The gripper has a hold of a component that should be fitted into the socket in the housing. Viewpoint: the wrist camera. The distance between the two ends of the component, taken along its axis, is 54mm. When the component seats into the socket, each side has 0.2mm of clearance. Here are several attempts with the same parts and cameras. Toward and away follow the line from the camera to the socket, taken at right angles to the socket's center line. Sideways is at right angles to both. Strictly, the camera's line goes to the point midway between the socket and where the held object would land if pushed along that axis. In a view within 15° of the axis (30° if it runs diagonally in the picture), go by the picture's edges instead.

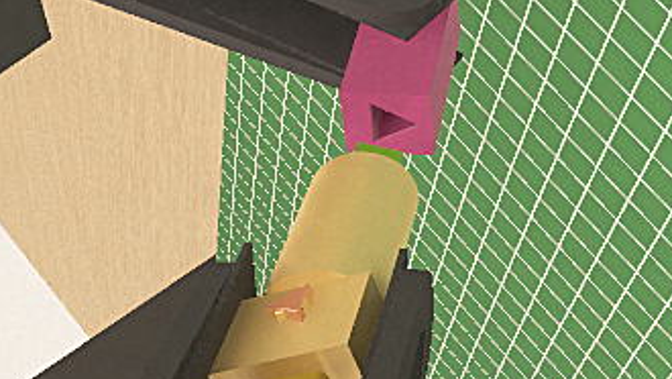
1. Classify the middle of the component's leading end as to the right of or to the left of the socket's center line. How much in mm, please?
left, 0.1 mm
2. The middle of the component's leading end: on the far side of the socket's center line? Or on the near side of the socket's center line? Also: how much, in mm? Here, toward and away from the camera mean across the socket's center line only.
far side, 1.7 mm

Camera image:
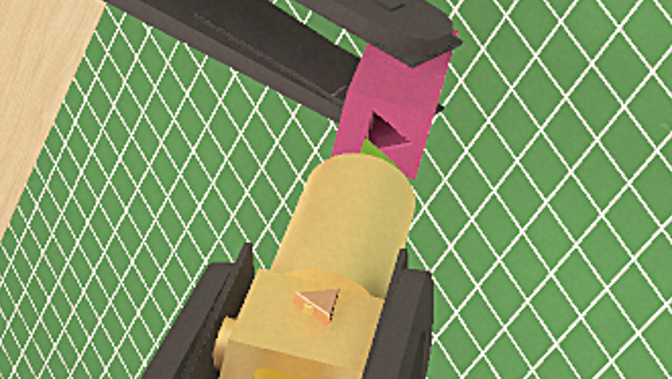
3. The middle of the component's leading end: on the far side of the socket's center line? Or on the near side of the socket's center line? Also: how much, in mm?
far side, 0.1 mm

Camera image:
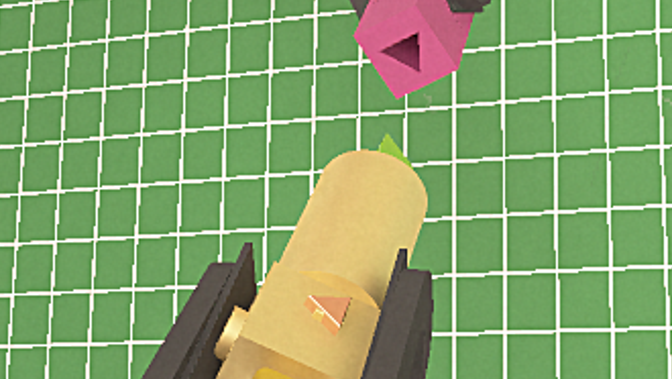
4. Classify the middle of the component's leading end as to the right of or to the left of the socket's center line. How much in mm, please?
right, 2.4 mm
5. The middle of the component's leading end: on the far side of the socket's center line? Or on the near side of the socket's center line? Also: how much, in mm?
far side, 1.3 mm

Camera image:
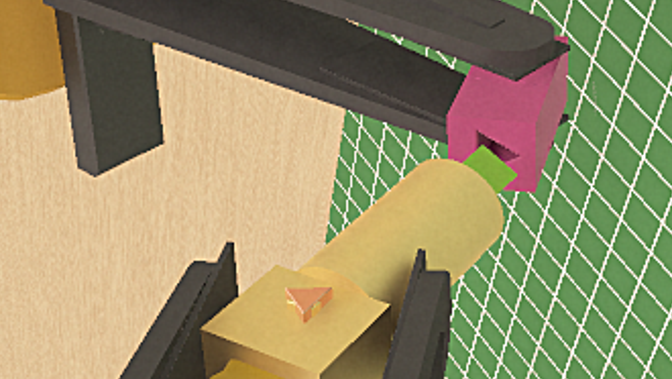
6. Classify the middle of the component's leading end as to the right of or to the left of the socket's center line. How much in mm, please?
right, 1.0 mm
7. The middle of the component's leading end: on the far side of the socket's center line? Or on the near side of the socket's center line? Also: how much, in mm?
near side, 1.6 mm
